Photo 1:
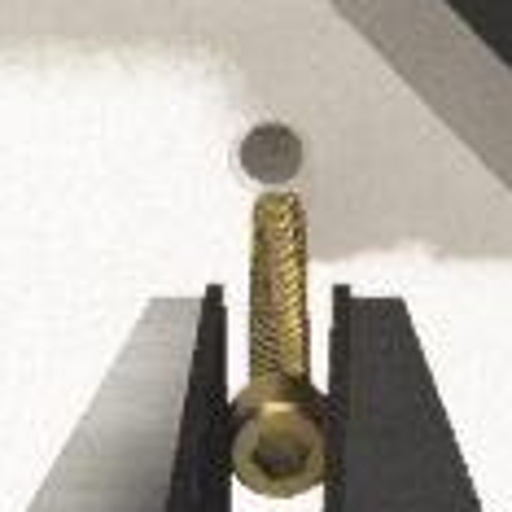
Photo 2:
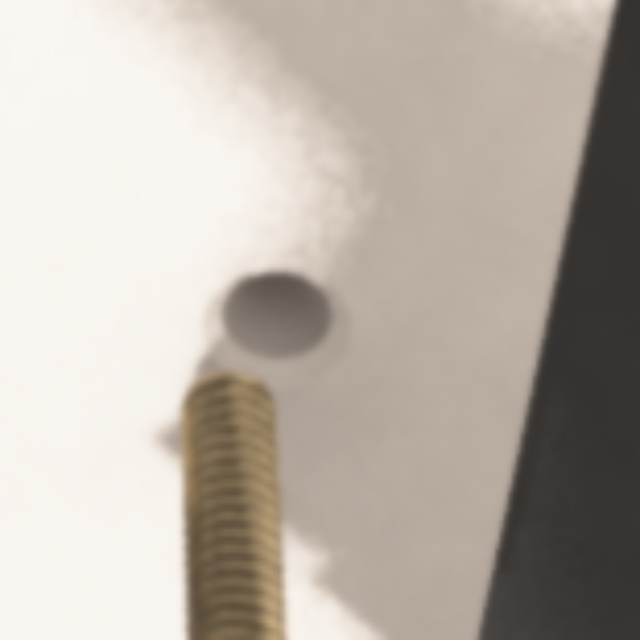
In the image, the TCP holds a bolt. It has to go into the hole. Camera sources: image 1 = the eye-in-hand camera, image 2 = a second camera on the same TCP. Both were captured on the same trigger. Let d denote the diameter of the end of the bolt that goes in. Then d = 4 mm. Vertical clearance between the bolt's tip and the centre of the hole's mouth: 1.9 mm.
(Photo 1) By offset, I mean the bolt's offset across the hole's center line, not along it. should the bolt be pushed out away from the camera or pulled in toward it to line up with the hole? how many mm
pulled in toward the camera, 3.0 mm
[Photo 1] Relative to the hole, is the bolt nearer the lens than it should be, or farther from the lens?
Farther
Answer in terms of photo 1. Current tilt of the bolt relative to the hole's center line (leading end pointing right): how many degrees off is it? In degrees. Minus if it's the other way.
-3
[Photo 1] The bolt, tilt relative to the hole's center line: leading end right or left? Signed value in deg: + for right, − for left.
-3
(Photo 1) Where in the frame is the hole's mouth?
(271,159)
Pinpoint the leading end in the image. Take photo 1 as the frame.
(277,212)
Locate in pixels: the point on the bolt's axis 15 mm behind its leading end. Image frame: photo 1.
(278,323)
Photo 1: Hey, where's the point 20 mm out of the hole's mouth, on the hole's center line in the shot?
(255,303)
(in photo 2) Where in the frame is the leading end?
(227,403)
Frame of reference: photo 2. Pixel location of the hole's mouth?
(276,328)
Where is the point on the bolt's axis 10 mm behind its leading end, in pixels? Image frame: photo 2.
(234,583)
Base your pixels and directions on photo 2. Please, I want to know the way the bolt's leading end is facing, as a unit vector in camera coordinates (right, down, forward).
[0.03, -0.50, 0.87]
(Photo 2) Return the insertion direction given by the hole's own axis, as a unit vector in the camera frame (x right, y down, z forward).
[0.06, -0.47, 0.88]
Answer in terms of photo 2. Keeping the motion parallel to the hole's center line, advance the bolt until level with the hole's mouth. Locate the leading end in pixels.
(228,372)
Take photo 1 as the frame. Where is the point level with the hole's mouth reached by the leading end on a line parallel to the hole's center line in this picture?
(278,200)
